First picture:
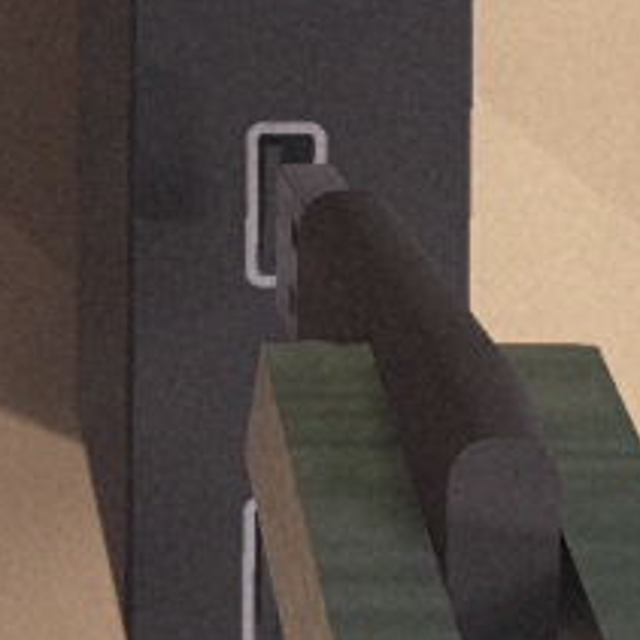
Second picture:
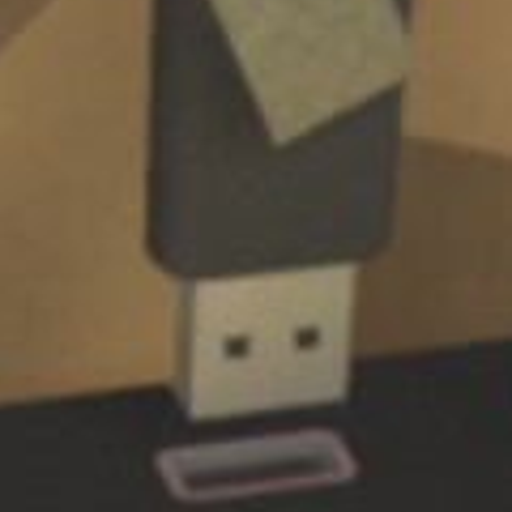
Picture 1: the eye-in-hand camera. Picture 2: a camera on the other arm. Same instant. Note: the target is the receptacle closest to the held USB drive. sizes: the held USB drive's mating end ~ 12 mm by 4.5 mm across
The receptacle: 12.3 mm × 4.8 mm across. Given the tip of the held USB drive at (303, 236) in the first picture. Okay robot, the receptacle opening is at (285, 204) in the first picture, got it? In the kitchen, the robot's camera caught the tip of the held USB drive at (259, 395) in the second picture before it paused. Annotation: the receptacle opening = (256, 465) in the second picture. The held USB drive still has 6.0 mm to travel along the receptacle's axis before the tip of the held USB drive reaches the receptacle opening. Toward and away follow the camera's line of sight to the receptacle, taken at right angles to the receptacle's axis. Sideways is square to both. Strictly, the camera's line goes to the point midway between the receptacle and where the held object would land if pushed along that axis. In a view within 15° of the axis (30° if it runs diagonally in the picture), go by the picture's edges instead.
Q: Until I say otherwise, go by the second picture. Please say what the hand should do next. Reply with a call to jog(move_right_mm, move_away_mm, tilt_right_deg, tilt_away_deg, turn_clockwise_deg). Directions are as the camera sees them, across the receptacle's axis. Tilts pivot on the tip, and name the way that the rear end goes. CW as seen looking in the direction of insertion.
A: jog(0.1, 0.0, 0, 0, 0)
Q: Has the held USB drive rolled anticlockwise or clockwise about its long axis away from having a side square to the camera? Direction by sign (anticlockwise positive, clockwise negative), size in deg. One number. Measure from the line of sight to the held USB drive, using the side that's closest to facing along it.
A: 19
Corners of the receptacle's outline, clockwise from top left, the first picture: (257, 132), (314, 132), (313, 276), (256, 275)
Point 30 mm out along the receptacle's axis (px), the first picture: (397, 389)
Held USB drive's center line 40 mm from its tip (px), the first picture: (486, 541)
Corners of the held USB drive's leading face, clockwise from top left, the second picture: (172, 389), (327, 369), (346, 401), (189, 421)
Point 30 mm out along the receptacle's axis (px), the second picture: (278, 92)
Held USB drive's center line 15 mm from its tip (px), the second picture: (269, 210)
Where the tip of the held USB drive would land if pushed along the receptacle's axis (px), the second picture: (255, 465)
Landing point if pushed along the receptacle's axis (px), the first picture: (285, 205)
